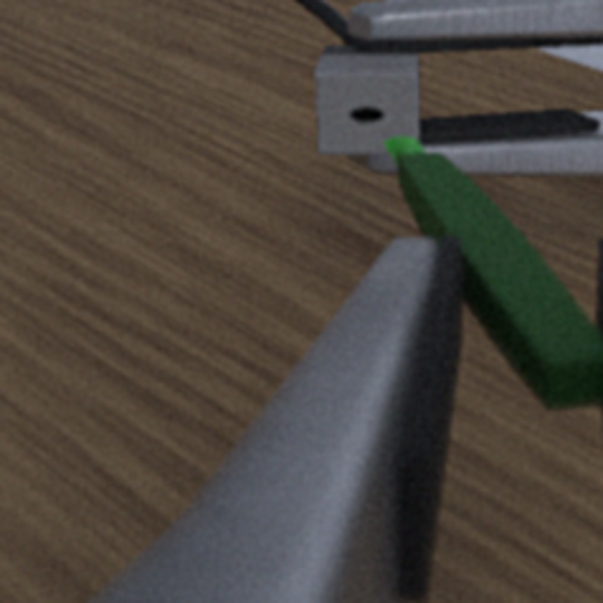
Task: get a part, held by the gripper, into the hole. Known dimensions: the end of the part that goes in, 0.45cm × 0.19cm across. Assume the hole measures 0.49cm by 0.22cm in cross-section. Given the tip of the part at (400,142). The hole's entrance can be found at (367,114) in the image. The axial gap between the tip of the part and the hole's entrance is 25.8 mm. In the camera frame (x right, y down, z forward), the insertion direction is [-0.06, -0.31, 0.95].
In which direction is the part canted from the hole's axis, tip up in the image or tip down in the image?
down
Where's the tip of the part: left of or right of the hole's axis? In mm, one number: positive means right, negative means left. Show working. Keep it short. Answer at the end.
Tip at (400,142), hole at (367,114)
Gap along the axis ≈ 25.8 mm
Pushed straight in, it lands at (403,100)
Its miss has a component of 36.3 px right
Scale that way ≈ 6.75 px/mm
Offset = 36.3 / 6.75 = 5.4 mm
Answer: 5.4
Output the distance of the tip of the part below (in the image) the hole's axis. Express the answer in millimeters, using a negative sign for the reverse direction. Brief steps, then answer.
Tip at (400,142), hole at (367,114)
Gap along the axis ≈ 25.8 mm
Pushed straight in, it lands at (403,100)
Its miss has a component of 14.4 px up in the image
Scale that way ≈ 6.58 px/mm
Offset = 14.4 / 6.58 = 2.2 mm
Answer: -2.2
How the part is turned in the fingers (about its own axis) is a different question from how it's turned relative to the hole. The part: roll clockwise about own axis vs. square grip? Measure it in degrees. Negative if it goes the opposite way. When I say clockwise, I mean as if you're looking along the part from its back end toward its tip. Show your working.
Across its tip, its midline runs from (383,143) to (416,142)
Square in the fingers, that would run from (383,143) to (416,142)
So it's rolled about 0°
Answer: 0
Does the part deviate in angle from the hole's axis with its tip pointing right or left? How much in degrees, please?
10° left
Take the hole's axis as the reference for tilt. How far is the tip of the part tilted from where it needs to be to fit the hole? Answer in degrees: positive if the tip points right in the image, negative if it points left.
-10°
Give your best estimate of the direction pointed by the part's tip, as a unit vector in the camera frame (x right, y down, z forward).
[-0.24, -0.28, 0.93]
